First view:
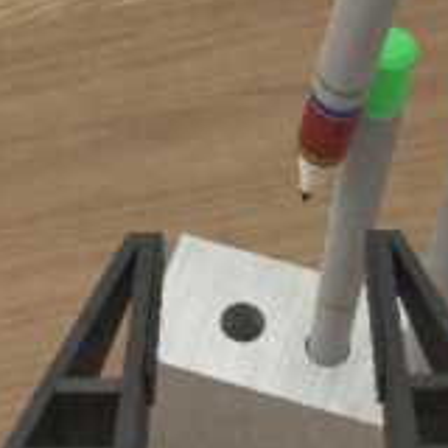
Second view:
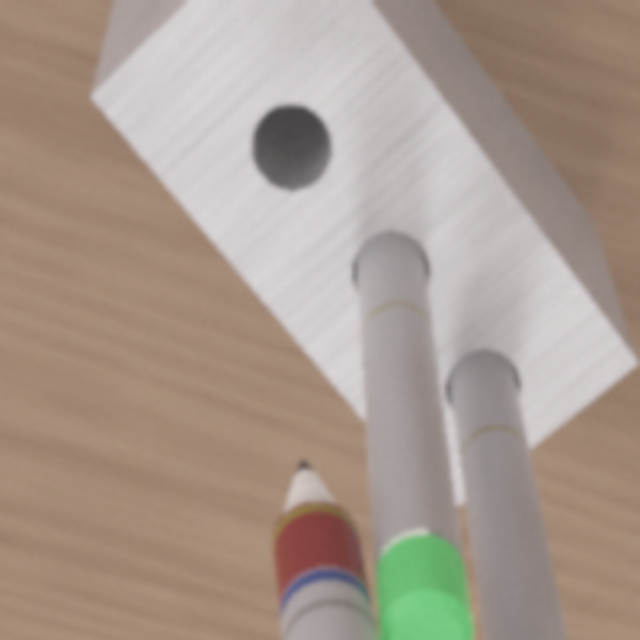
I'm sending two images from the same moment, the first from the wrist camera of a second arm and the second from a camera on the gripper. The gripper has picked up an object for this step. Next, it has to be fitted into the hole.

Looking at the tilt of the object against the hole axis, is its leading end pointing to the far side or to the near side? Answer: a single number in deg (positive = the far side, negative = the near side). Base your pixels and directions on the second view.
-4
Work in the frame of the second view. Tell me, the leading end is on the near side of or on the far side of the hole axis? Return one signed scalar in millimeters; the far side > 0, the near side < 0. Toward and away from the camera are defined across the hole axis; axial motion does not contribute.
12.5
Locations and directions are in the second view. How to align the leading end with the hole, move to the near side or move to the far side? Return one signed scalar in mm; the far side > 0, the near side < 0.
-12.5
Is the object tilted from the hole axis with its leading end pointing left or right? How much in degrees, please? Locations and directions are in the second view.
4° left
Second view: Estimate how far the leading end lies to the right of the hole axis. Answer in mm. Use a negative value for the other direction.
1.1
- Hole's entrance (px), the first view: (242, 322)
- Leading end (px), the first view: (304, 200)
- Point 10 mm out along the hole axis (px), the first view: (245, 298)
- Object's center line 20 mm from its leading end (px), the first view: (327, 129)
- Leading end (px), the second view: (303, 463)
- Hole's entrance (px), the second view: (291, 147)
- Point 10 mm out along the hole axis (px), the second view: (291, 174)
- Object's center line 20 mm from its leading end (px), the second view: (319, 564)
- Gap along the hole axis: 59.8 mm
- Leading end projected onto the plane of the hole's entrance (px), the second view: (301, 259)
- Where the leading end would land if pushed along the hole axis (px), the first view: (280, 366)
